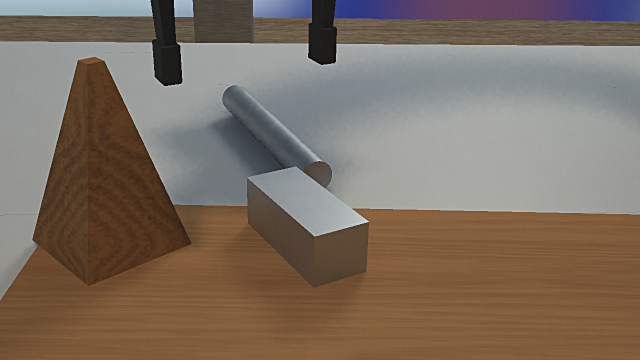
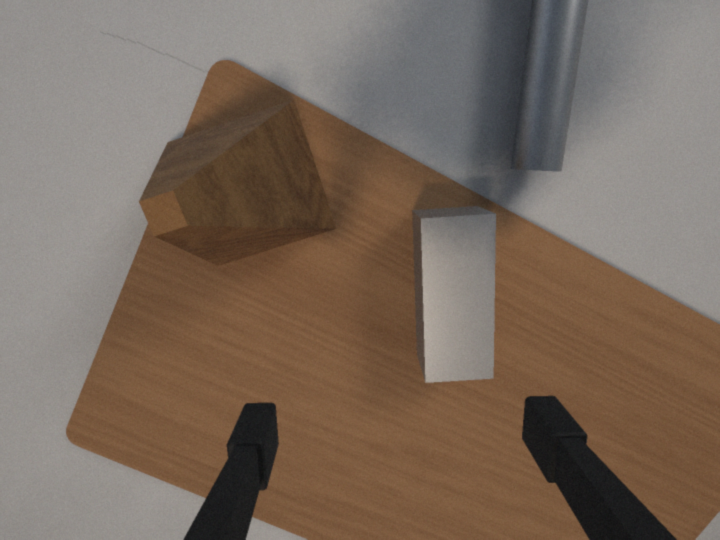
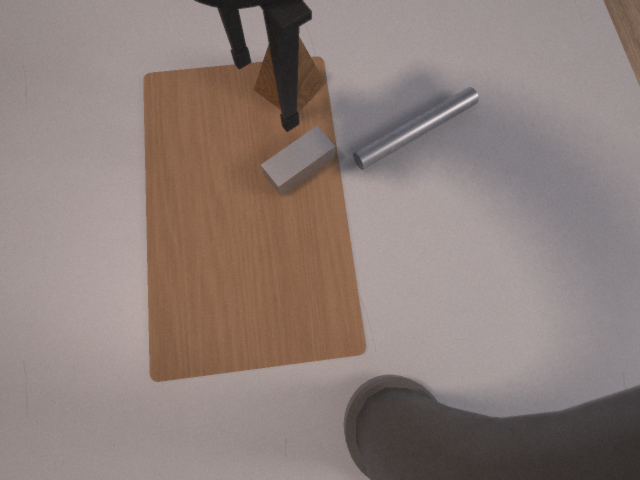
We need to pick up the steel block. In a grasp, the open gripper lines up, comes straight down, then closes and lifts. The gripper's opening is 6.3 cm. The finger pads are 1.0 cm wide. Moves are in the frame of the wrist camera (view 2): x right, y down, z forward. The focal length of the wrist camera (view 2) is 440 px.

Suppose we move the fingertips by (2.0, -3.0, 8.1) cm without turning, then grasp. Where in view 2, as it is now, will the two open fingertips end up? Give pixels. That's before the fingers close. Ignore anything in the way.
(357, 292) and (499, 289)

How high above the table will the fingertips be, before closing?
1.3 cm

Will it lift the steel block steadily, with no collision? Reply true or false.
true
